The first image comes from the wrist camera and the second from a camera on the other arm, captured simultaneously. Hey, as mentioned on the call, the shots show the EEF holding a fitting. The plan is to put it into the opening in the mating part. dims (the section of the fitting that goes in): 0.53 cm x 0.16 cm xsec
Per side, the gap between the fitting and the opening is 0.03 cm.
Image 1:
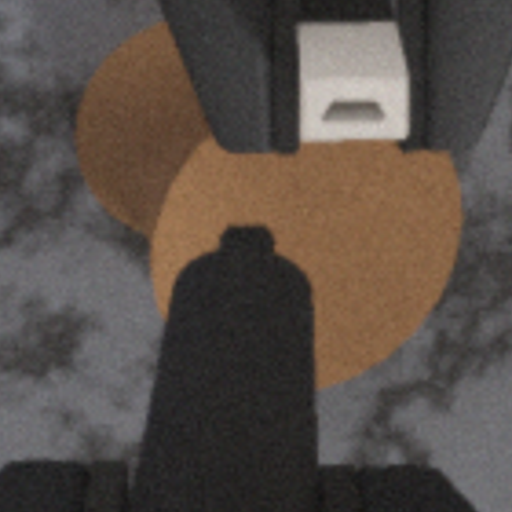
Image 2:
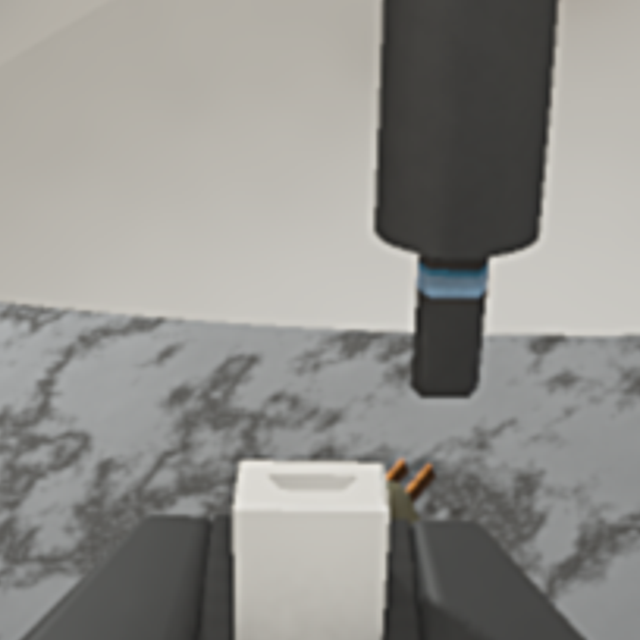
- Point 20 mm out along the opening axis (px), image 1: [366, 217]
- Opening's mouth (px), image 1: [354, 111]
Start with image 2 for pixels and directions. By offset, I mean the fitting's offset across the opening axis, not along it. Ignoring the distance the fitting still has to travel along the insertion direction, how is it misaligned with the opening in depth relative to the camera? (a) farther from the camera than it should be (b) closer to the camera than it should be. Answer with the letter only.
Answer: a
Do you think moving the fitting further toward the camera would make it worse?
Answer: No
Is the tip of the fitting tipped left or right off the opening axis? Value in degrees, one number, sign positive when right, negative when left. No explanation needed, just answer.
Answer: -1
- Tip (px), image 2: [444, 393]
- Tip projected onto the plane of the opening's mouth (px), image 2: [444, 402]
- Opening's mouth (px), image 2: [311, 482]
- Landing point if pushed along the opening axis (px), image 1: [247, 227]
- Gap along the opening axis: 1 mm
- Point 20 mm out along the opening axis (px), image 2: [317, 198]
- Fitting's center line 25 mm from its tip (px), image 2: [466, 82]
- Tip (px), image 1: [247, 231]
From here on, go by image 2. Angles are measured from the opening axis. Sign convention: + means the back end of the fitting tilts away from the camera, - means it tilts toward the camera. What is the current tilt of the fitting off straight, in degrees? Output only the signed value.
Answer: -6
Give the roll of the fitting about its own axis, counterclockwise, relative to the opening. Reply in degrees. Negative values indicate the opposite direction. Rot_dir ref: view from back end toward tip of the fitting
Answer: -2
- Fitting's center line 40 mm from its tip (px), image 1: [228, 461]
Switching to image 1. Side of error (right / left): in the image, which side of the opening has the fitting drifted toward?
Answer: Left
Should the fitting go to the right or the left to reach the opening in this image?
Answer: The right
